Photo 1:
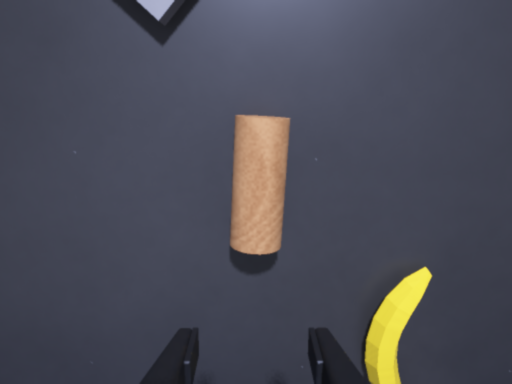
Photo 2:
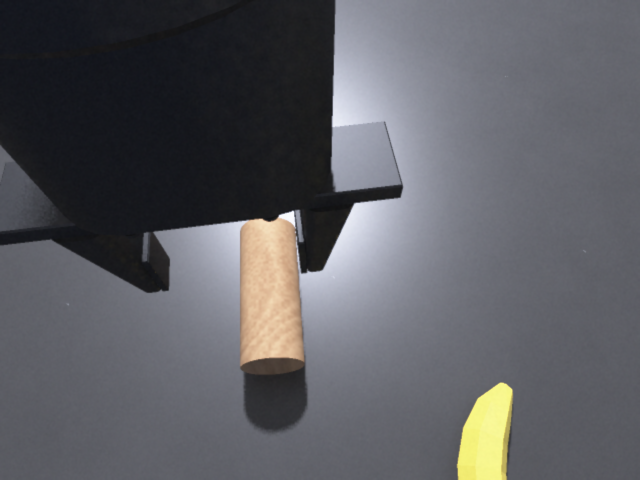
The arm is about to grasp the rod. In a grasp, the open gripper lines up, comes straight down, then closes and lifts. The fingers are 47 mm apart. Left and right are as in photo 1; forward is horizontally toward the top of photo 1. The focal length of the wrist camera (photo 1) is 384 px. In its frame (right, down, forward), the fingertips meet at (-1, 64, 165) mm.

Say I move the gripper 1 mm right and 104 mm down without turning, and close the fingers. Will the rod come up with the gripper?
No.

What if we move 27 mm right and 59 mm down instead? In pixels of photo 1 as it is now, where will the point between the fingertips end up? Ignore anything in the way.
(300, 278)

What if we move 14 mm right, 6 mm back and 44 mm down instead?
(280, 301)

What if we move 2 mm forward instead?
(253, 336)

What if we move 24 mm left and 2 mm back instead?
(198, 344)

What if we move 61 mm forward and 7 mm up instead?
(253, 208)

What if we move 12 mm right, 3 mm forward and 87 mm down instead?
(272, 254)

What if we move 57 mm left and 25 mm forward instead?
(115, 288)
